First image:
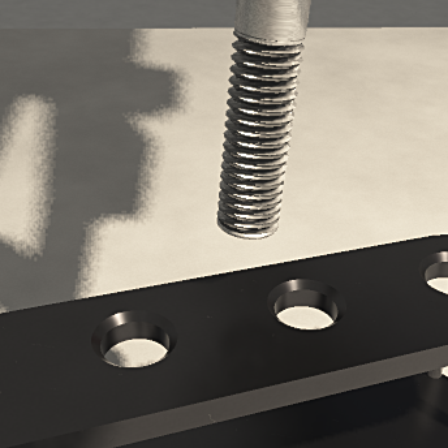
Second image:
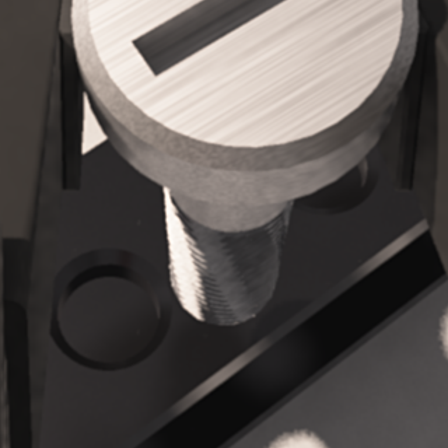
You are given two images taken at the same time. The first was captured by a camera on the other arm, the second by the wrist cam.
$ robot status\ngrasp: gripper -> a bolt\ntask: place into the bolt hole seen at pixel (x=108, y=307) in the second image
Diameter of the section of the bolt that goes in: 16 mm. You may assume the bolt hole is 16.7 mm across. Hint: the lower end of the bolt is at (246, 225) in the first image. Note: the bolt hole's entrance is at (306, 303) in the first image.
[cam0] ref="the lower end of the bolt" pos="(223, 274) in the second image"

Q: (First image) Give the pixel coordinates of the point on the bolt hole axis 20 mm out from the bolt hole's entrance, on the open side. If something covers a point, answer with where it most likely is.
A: (313, 239)

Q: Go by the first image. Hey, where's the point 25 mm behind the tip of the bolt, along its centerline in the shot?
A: (258, 129)

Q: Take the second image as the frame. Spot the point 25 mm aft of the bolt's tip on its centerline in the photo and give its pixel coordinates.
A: (227, 223)

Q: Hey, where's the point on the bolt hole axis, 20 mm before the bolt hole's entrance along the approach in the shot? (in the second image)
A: (106, 261)

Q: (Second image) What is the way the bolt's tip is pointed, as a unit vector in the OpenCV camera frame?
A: [0.05, 0.45, 0.89]

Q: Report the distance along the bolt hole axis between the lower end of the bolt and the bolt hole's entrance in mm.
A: 19 mm

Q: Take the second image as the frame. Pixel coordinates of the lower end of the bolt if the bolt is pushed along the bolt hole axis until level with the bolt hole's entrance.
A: (216, 318)

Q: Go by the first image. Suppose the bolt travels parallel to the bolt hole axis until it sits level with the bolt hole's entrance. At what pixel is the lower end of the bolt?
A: (244, 285)

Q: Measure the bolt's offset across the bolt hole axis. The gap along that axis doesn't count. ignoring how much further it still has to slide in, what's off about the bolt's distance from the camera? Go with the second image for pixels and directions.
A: it's too close

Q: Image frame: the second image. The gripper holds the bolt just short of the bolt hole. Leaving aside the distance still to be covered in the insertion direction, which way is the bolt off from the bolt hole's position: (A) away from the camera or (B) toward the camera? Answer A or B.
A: B

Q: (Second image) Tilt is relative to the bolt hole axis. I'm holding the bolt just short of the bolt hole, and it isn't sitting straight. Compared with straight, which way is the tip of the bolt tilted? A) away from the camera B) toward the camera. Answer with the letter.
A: A

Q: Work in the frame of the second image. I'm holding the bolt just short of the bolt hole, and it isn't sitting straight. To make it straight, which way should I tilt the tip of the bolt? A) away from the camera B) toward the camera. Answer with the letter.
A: B

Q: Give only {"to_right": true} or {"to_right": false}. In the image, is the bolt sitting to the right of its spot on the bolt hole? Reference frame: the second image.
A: {"to_right": true}

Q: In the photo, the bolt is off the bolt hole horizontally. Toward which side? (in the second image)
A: The right side

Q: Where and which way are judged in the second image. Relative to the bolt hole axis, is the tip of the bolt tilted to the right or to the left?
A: right

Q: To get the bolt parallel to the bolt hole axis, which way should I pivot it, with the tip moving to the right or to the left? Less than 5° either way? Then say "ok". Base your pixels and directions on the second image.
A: ok
